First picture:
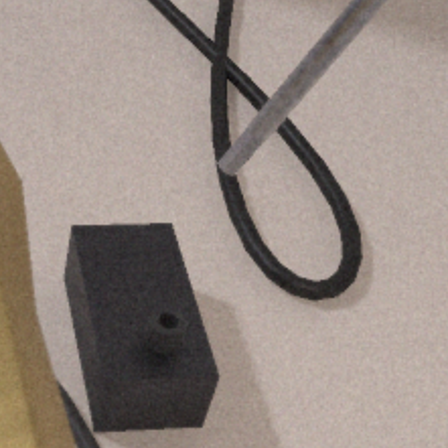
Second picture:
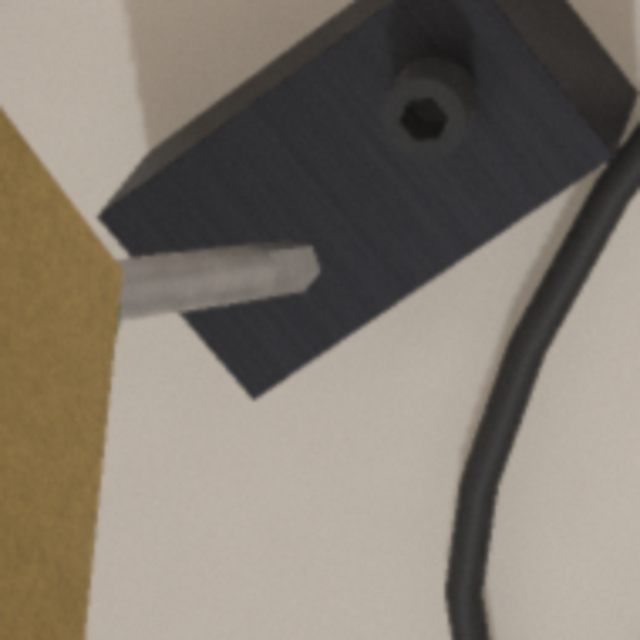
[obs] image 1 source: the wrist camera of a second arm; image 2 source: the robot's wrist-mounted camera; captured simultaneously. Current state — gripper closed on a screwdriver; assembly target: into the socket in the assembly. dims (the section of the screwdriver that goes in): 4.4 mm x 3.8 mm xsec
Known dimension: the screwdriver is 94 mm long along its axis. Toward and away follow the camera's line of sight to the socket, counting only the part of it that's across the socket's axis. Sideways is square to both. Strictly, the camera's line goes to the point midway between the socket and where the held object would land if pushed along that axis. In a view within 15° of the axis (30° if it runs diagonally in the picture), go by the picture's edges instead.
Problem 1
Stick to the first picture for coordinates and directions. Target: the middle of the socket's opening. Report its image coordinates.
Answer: [168, 320]
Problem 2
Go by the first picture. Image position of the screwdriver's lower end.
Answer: [227, 168]
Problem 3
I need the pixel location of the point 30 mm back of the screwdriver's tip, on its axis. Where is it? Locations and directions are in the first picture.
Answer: [327, 49]
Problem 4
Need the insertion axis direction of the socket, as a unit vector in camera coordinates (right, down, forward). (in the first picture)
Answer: [-0.07, 0.68, 0.73]
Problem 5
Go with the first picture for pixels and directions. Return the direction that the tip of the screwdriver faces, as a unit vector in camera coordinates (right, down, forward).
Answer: [-0.42, 0.58, 0.70]
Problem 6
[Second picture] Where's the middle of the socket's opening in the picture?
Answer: [423, 119]
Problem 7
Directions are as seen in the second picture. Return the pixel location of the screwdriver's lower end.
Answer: [296, 265]
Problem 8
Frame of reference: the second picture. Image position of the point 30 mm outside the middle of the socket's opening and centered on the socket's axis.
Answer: [356, 237]
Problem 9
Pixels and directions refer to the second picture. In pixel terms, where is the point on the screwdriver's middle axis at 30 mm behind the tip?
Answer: [144, 286]
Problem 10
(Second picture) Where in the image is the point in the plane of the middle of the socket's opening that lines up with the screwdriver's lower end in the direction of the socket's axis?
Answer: [401, 91]
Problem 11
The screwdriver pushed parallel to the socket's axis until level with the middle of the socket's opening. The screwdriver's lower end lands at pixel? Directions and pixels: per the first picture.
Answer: [184, 320]
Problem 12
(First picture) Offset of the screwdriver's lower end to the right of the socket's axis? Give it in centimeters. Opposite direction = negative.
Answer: 0.32
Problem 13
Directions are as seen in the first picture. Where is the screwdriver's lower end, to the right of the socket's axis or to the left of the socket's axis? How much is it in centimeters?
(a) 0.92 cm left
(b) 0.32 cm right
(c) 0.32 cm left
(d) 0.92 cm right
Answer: b
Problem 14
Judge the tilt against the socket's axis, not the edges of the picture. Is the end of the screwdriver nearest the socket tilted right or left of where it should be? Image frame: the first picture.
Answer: left
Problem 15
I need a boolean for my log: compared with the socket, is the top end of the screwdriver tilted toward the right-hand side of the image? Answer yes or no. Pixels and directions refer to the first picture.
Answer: yes
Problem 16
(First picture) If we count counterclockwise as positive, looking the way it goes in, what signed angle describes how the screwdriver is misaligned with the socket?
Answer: -15°
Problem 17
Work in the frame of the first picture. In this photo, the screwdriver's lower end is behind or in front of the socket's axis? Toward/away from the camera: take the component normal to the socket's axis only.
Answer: Behind
